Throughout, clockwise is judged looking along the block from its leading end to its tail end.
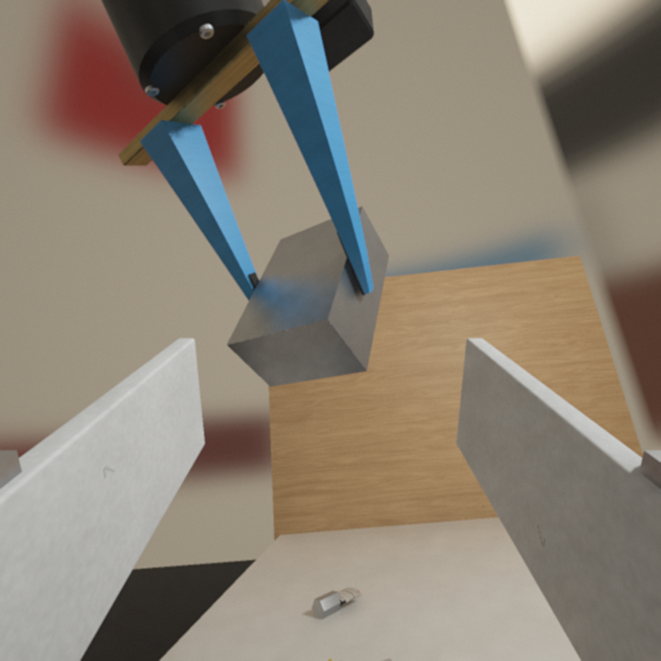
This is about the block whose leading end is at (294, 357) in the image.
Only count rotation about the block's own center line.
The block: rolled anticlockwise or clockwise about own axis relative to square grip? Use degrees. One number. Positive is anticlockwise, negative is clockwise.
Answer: -5
